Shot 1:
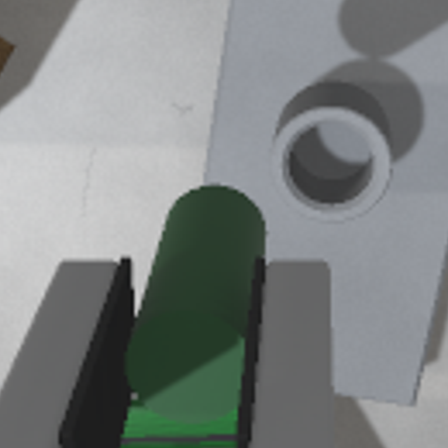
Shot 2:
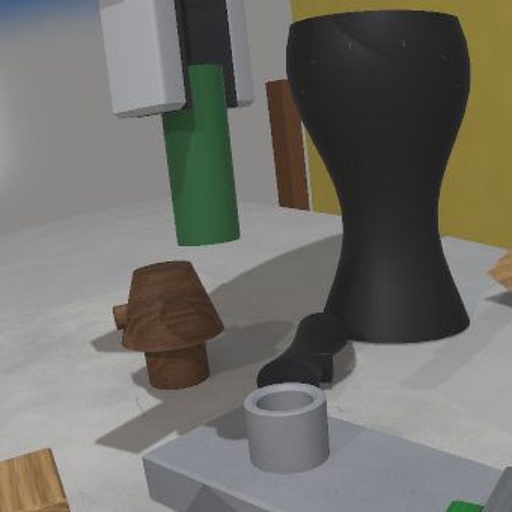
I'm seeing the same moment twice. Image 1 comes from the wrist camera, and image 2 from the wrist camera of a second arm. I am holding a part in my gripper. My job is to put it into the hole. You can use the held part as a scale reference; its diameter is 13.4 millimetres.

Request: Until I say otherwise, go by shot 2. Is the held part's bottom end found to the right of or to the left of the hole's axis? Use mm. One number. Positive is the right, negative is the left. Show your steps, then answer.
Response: Tip at [209, 240], hole at [284, 397]
Gap along the axis ≈ 41.5 mm
Pushed straight in, it lands at [232, 416]
Its miss has a component of 53.6 px to the left
Scale that way ≈ 4.21 px/mm
Offset = 53.6 / 4.21 = 12.7 mm
So: -12.7

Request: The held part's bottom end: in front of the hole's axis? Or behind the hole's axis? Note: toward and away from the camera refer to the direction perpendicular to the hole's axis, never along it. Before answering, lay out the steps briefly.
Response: Shot 2: tip at [209, 240], hole at [284, 397]
Shot 1: tip at [215, 232], hole at [331, 166]
Let g be the gap along the axis, d the offset away from shot 2's camera, and s the offset to the right in shot 2
s ≈ -12.8 mm
In shot 2 it looks 35.1 mm out along the axis: 0.92 g + 0.38 d + 0.02 s = 35.1
In shot 1 it looks 9.8 mm out along the axis: 0.33 g - 0.62 d + 0.71 s = 9.8
Solving: g = 41.8 mm, d = -8.2 mm
So: in front
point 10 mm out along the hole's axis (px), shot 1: [329, 187]
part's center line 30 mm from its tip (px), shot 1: [195, 336]
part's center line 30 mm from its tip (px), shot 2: [193, 102]
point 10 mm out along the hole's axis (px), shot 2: [280, 359]
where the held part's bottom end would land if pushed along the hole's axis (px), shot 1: [243, 135]

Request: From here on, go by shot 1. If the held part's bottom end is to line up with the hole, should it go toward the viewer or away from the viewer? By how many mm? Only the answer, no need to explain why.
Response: away, 2.6 mm

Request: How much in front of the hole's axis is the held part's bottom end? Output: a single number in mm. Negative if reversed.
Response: 2.6
